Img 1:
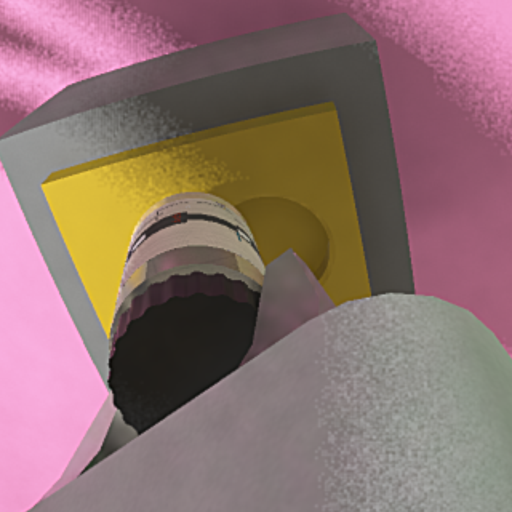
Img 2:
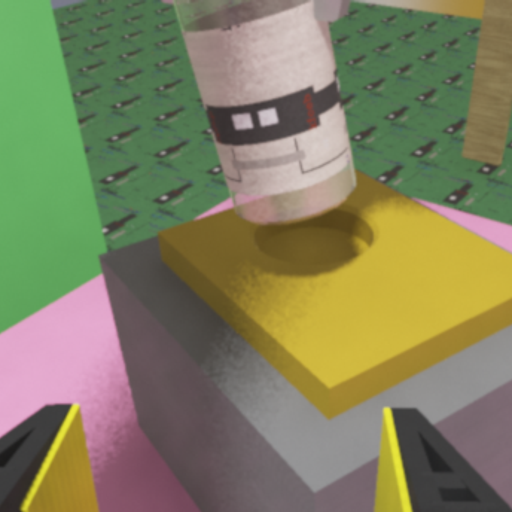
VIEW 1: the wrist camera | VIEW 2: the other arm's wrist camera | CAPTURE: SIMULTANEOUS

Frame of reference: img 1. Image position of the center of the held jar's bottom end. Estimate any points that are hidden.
(191, 250)

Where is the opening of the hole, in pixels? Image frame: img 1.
(269, 254)

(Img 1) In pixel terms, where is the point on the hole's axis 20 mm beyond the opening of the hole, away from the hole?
(268, 281)

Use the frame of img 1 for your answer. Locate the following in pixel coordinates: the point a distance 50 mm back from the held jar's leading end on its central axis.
(196, 311)

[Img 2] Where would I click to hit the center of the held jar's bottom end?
(296, 199)

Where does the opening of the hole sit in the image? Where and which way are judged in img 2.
(313, 230)

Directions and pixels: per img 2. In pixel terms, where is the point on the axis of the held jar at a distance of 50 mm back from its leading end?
(258, 41)

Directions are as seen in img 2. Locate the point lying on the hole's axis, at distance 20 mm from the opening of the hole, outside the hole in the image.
(313, 183)

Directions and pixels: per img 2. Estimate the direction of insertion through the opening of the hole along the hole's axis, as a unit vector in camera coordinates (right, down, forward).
[0.02, 0.77, 0.64]

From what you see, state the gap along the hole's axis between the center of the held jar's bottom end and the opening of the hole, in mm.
28.7 mm

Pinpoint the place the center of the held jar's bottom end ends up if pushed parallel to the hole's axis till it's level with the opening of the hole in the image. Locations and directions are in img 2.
(297, 271)

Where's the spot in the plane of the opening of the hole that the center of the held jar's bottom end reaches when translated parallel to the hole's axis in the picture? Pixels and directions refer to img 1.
(200, 215)

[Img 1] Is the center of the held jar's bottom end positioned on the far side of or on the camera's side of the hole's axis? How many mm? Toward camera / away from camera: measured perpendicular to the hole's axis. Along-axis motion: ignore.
camera's side, 13.4 mm

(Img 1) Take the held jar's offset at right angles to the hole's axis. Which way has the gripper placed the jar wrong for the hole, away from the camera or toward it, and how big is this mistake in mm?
Toward the camera, 13.4 mm.

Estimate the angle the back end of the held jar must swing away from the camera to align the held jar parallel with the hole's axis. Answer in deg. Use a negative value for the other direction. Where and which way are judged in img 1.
10

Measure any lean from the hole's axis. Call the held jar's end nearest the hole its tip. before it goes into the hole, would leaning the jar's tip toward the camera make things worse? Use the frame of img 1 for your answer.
no

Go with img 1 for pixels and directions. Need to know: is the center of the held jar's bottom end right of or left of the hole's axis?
left

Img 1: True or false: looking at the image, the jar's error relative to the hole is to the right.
False

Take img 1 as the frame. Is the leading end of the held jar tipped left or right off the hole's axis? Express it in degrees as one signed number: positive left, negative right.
7
